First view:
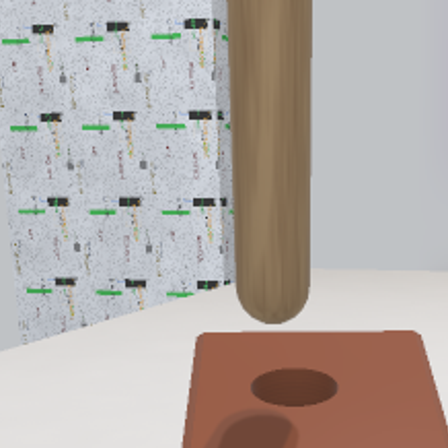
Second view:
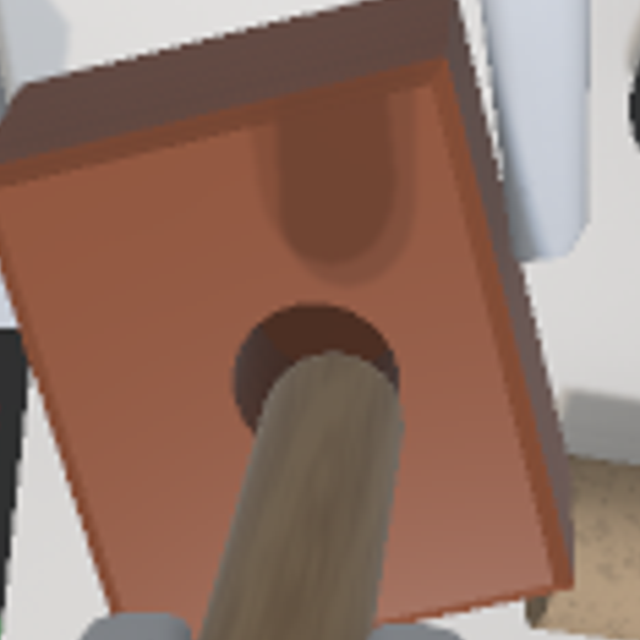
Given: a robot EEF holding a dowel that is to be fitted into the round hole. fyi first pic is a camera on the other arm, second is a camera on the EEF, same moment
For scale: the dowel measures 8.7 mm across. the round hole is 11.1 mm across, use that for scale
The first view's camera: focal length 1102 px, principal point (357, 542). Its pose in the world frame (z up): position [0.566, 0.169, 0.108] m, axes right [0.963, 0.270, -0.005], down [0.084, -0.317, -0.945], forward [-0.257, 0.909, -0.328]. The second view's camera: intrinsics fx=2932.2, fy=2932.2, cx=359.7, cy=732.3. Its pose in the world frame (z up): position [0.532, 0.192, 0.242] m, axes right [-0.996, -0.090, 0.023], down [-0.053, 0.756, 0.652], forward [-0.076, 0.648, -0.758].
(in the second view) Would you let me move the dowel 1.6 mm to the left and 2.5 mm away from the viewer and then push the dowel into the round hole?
Yes. It's already straight, so go ahead.
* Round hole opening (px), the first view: (294, 386)
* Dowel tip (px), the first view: (273, 320)
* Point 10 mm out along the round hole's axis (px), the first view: (293, 311)
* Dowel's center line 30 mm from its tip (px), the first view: (270, 49)
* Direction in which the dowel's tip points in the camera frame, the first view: [-0.03, 0.82, 0.57]
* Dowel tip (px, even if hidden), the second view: (337, 402)
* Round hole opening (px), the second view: (315, 383)
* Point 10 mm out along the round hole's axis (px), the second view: (306, 438)
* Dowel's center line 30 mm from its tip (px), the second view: (297, 587)
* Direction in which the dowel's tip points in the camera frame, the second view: [0.06, -0.43, 0.90]
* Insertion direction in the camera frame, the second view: [0.05, -0.45, 0.89]
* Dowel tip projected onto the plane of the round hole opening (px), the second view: (345, 351)
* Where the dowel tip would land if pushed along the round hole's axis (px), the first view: (274, 393)

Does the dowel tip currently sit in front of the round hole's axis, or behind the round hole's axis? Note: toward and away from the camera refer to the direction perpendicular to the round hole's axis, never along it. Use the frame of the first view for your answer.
In front
